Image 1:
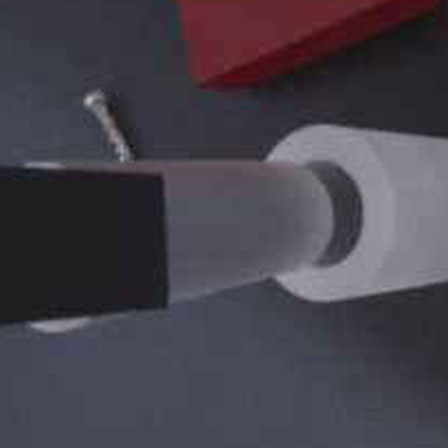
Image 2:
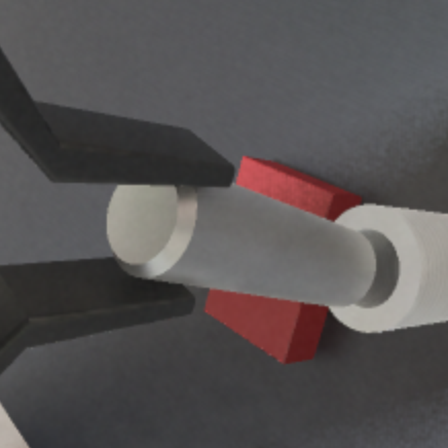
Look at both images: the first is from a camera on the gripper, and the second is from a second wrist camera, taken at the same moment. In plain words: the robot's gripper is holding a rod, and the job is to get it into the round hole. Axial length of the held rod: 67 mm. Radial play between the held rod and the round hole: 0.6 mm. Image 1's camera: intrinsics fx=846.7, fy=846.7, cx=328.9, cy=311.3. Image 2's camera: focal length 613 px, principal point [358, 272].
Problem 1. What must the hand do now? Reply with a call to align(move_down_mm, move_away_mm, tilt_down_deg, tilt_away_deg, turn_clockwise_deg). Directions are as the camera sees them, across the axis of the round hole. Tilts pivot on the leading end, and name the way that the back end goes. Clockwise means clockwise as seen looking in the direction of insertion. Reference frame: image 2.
align(0.1, 0.3, 8, 8, 0)

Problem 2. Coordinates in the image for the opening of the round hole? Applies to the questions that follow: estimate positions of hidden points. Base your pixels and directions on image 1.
[318, 214]

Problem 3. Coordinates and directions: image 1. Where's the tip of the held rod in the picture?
[288, 216]

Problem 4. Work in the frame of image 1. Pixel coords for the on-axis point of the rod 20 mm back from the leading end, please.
[234, 223]

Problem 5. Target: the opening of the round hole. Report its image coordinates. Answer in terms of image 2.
[366, 268]

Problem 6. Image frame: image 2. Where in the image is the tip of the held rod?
[344, 268]

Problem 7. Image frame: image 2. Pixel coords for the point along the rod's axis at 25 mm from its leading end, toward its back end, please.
[288, 253]

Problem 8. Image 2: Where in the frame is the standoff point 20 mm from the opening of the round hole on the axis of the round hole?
[318, 269]

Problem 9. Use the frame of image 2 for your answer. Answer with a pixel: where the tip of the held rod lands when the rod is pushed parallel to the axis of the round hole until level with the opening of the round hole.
[367, 268]

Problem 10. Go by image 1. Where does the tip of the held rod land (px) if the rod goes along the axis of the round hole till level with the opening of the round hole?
[319, 215]

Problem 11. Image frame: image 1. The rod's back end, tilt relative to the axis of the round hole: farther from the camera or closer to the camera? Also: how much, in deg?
11° closer
